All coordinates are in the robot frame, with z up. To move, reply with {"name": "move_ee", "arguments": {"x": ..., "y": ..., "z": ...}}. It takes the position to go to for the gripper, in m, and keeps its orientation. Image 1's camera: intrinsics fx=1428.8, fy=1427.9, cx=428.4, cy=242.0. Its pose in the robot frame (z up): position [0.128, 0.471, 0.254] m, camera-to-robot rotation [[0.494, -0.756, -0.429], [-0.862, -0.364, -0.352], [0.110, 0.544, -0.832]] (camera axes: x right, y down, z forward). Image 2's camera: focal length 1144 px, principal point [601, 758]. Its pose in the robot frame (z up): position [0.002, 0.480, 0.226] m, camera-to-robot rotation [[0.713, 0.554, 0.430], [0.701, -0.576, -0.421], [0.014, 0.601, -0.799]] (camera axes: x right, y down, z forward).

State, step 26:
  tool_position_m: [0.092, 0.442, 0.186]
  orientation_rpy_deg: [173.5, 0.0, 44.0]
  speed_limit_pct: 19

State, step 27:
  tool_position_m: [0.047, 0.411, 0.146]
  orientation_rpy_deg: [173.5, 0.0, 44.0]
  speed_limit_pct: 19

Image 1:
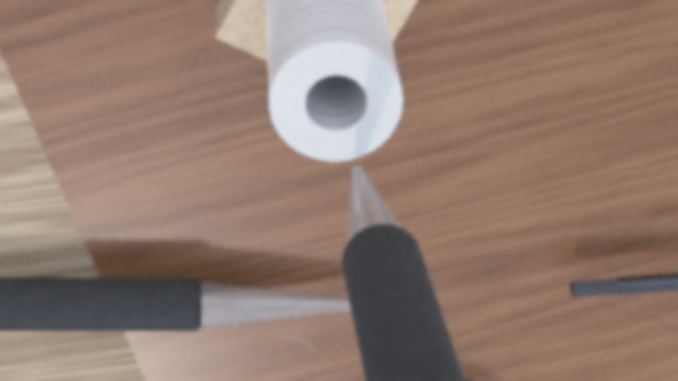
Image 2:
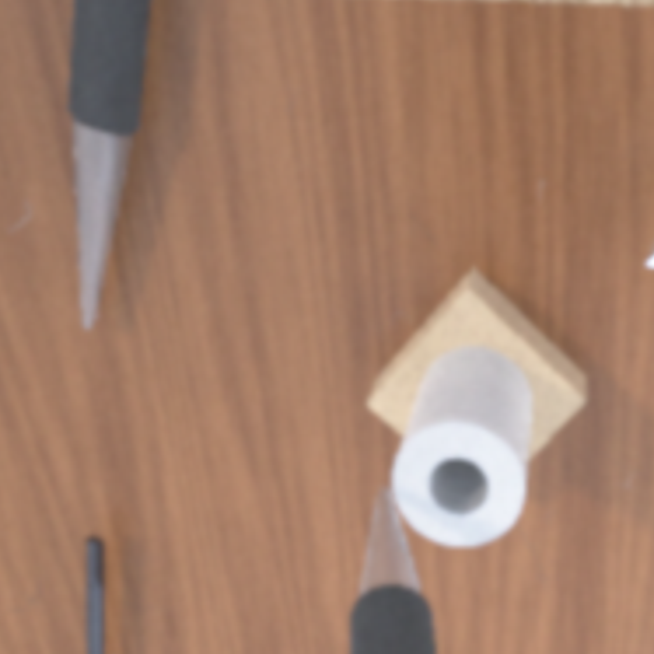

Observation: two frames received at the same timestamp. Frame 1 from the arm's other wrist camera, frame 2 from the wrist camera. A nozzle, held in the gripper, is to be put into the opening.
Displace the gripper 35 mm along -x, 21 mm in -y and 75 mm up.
{"name": "move_ee", "arguments": {"x": 0.012, "y": 0.390, "z": 0.221}}
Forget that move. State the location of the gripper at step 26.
[0.092, 0.442, 0.186]
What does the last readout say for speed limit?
19%
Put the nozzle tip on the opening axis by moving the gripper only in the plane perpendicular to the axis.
{"name": "move_ee", "arguments": {"x": 0.055, "y": 0.419, "z": 0.146}}
